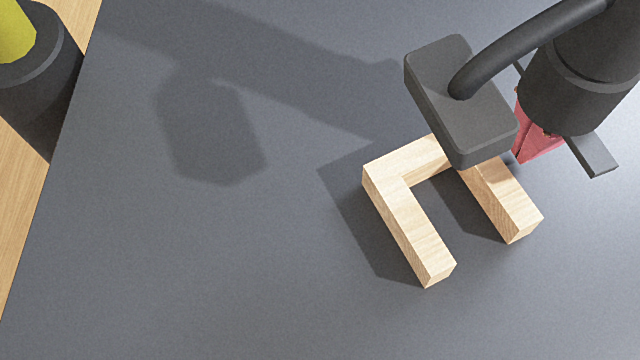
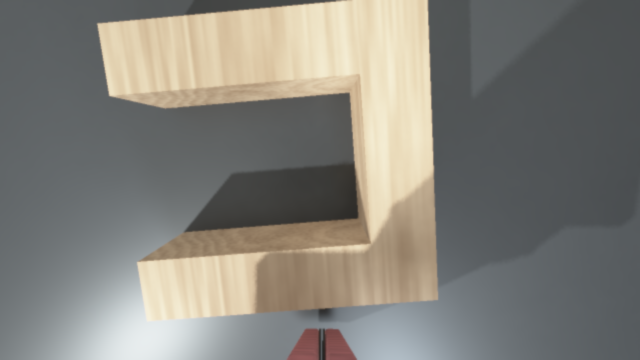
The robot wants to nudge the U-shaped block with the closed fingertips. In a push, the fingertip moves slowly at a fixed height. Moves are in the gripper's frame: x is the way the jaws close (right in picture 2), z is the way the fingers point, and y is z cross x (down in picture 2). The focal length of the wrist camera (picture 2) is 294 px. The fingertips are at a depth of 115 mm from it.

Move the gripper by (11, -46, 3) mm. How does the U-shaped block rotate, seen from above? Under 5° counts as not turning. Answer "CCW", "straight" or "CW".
CCW

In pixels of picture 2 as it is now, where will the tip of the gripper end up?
(352, 220)
